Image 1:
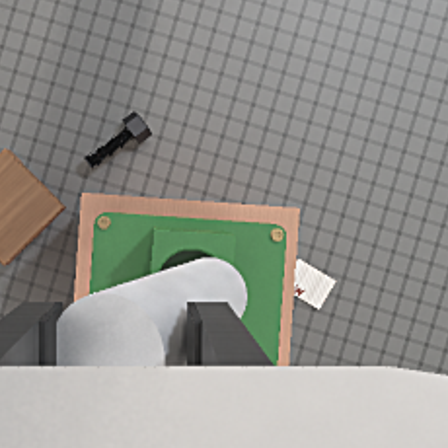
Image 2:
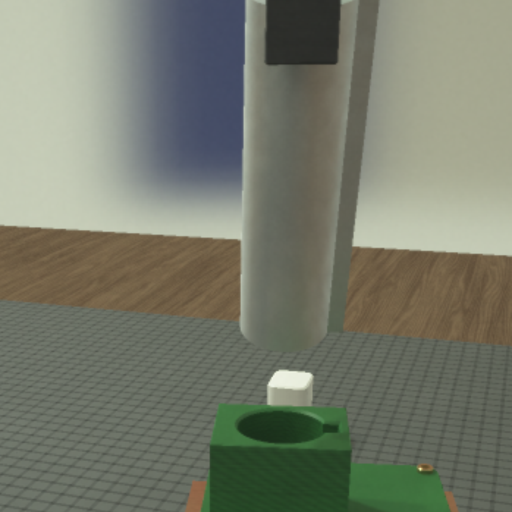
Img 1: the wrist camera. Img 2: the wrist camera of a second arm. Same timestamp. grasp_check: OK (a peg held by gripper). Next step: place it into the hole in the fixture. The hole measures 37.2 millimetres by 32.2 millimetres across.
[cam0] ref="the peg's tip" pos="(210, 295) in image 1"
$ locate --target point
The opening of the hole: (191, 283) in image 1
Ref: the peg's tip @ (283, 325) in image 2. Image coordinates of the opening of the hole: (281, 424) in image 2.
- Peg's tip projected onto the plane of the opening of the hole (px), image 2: (280, 418)

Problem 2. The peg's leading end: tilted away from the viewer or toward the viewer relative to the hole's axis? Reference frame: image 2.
Away

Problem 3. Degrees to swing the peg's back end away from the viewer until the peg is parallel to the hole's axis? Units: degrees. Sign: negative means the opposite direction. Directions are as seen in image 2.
18

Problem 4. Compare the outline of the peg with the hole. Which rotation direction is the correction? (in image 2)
Clockwise

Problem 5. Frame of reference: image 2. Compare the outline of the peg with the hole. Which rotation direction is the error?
Counterclockwise

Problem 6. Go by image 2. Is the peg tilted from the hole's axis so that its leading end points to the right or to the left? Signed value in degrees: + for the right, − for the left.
-1
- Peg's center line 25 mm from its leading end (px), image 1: (194, 303)
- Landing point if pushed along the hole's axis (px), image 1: (203, 284)
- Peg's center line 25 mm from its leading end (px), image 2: (287, 265)

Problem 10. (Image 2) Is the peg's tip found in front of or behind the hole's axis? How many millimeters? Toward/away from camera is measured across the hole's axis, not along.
6 mm behind

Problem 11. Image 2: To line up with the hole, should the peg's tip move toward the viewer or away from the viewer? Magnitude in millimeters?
6 mm toward
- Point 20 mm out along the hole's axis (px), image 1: (193, 289)

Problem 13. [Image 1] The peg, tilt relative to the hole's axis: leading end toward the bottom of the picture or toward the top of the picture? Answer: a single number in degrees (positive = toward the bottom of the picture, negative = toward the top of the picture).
0

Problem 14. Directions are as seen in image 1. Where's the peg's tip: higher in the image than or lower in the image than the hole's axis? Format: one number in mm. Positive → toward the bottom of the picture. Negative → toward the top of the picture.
0
